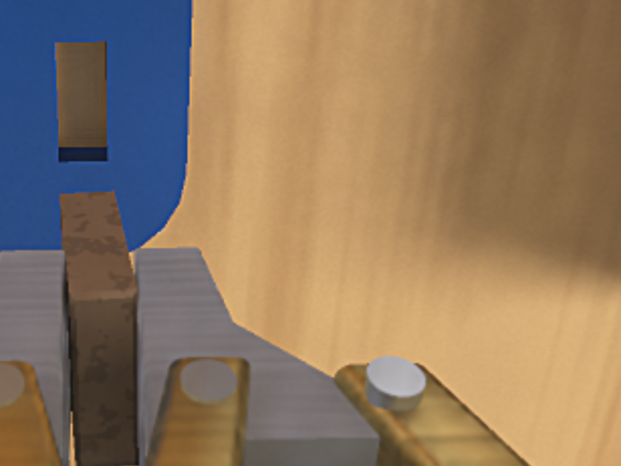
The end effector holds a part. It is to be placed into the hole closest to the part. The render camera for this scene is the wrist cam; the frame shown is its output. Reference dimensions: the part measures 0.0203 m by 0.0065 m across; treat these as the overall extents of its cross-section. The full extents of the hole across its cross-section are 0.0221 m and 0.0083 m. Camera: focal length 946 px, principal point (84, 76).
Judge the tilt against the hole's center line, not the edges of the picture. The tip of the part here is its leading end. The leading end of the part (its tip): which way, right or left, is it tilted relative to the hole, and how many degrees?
Left, 4°

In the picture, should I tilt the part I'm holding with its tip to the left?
No

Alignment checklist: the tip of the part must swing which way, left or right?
right

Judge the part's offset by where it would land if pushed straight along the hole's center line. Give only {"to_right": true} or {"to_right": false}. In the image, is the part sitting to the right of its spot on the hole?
{"to_right": true}

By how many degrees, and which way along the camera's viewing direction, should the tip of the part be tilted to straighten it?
9° toward the camera
